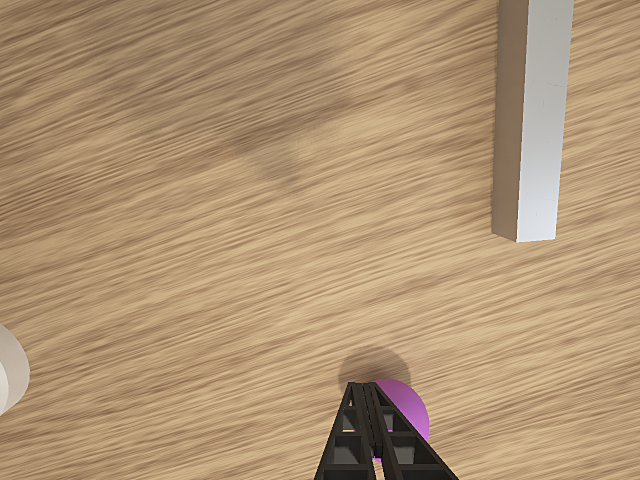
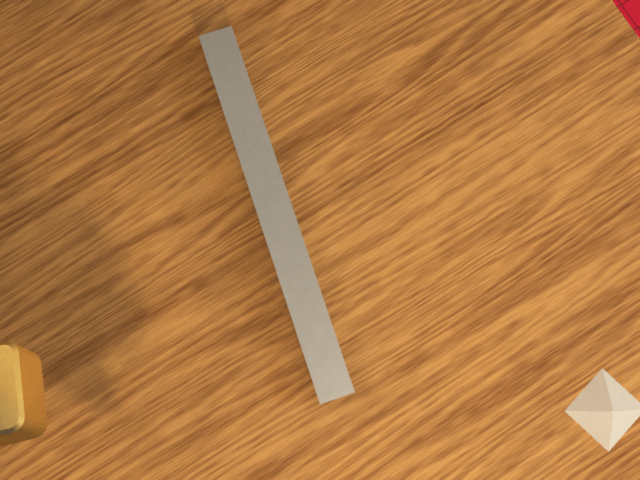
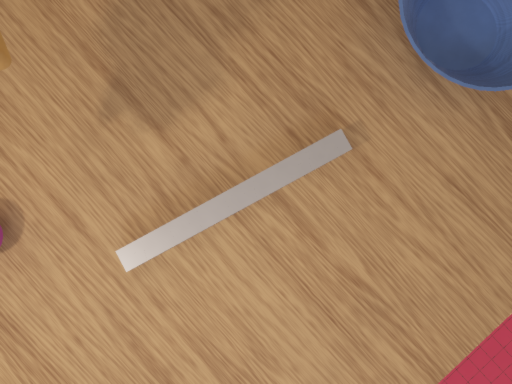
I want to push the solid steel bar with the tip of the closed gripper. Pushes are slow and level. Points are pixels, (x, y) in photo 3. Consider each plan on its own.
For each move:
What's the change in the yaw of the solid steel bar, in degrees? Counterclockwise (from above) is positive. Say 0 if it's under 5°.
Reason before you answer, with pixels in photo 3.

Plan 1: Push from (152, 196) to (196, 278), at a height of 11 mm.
Center of mass: (235, 200)
Looking along the push, its line passes 73 mm right of the center of mass.
Pushing on the right turns it counterclockwise.
Answer: 29

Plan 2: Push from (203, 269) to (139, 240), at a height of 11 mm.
Center of mass: (235, 200)
Looking along the push, its line passes 78 mm left of the center of mass.
Pushing on the left turns it clockwise.
Answer: -12

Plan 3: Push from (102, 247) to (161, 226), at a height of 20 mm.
Center of mass: (235, 200)
Looking along the push, its line passes 1 mm left of the center of mass.
That leaves almost no lever to turn it.
Answer: 0
